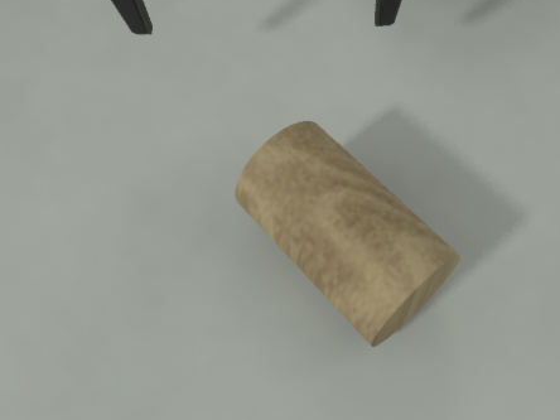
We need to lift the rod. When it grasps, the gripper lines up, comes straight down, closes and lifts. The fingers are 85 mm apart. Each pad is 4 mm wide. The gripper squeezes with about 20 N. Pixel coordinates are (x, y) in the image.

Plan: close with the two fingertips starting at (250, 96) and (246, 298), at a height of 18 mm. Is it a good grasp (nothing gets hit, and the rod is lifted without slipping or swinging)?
No
